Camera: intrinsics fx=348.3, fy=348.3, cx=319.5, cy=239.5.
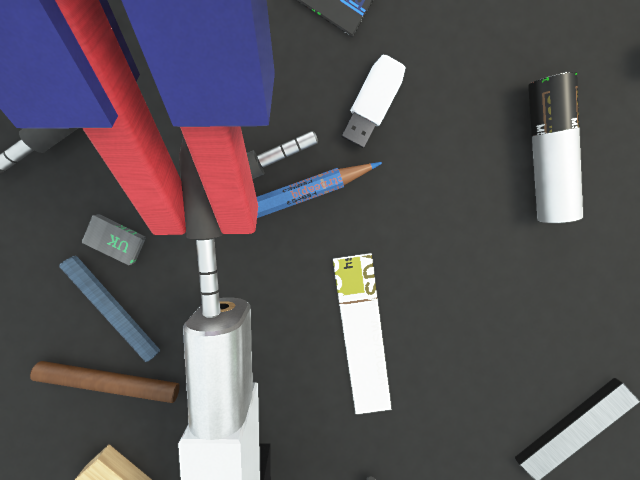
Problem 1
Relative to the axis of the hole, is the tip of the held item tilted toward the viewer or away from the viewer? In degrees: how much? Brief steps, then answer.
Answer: Tip at [211, 315]
30 mm back along its center line: [204, 236]
If it were straight, that would be at [208, 236]
The difference has a component of 0.3 px away from the viewer
At about 0.48 px/mm, that's 0.3 / 0.48 = 0.6 mm
Its tail end leans asin(0.6 / 30) = 1° that way, so its tip points toward the viewer
Final answer: Toward, 1°
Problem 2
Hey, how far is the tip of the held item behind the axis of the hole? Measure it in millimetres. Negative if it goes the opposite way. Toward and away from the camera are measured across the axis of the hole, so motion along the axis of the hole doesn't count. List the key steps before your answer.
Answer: Tip at [211, 315], hole at [220, 306]
Gap along the axis ≈ 1.3 mm
Pushed straight in, it lands at [212, 319]
Its miss has a component of 11.6 px toward the viewer
Scale that way ≈ 0.96 px/mm
Offset = 11.6 / 0.96 = 12.1 mm
Final answer: -12.1
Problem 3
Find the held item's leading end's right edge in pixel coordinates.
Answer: [218, 314]
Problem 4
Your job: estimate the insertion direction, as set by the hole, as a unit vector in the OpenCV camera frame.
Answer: [-0.01, 0.98, 0.18]
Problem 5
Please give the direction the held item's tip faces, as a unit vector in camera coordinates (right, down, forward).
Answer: [0.03, 0.98, 0.18]
